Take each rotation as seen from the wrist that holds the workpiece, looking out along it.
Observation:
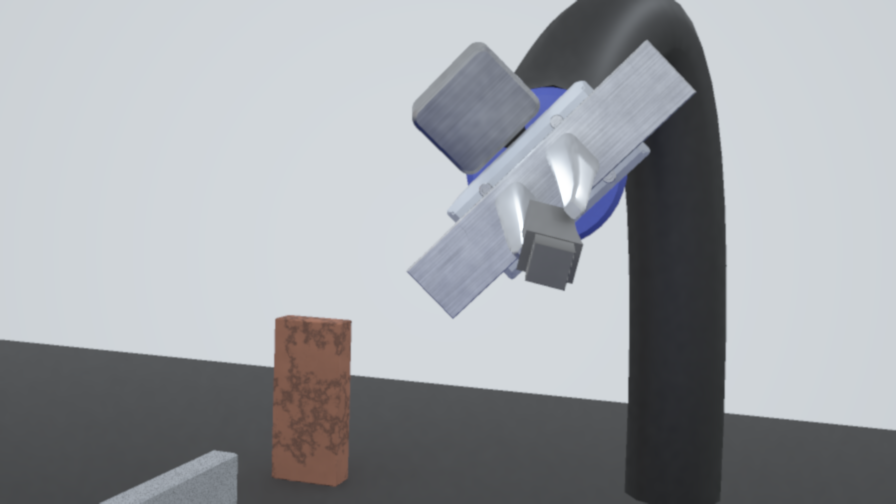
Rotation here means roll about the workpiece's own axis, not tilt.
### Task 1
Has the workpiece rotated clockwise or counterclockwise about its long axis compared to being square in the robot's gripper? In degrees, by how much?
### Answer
clockwise, 32°
